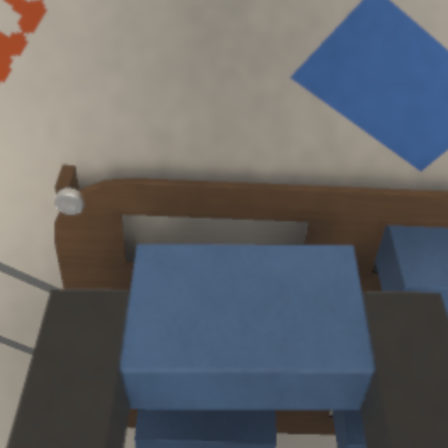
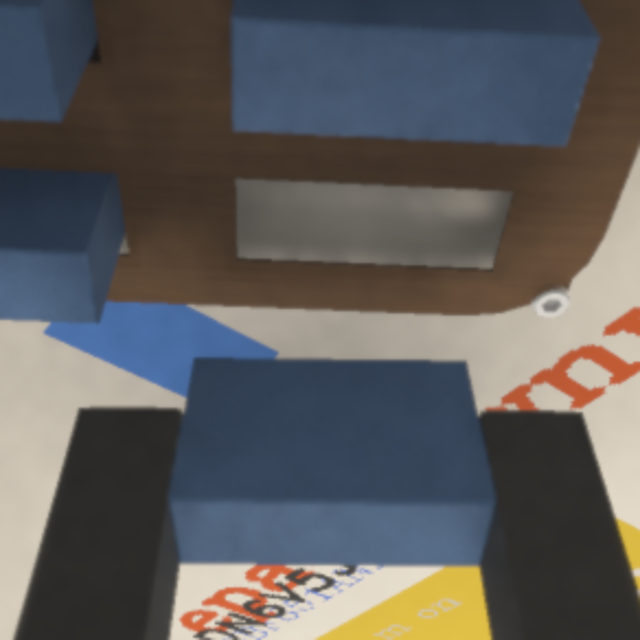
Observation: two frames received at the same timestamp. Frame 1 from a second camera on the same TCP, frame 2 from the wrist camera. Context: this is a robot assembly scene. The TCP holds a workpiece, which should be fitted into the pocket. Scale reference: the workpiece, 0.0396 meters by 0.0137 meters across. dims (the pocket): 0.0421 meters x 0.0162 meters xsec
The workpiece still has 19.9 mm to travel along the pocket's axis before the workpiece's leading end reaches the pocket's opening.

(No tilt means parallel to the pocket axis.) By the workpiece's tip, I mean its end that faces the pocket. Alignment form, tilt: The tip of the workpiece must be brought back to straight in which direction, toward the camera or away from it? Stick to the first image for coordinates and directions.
The tip must be brought back 5° away from the camera.
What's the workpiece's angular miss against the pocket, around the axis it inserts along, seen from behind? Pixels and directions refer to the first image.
2 degrees counterclockwise
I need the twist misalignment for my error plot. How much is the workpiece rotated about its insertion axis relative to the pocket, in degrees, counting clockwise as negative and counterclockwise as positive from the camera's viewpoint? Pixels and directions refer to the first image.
2°
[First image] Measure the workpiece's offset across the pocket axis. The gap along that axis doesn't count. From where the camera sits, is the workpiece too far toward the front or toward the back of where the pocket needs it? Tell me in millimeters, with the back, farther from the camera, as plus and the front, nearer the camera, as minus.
-15 mm
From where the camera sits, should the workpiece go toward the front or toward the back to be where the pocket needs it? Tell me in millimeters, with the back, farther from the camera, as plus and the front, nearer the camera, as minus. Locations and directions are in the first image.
+15 mm
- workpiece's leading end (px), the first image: x=244, y=266
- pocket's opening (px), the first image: x=214, y=246
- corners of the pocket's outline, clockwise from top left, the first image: x=120, y=217, x=309, y=224, x=300, y=273, x=125, y=266
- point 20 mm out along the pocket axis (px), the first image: x=212, y=315
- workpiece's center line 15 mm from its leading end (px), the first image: x=245, y=334
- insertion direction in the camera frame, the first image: [0.00, -0.66, 0.75]
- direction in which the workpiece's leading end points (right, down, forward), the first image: [0.00, -0.73, 0.69]
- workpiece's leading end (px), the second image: x=329, y=390
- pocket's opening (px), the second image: x=371, y=230
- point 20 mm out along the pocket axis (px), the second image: x=378, y=321
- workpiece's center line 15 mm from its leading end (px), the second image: x=330, y=469
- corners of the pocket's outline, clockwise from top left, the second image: x=235, y=181, x=516, y=194, x=493, y=274, x=236, y=263
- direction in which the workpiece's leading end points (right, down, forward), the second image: [0.00, -0.62, 0.78]
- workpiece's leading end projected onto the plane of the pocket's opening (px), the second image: x=328, y=299
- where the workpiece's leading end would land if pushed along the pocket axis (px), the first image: x=243, y=198
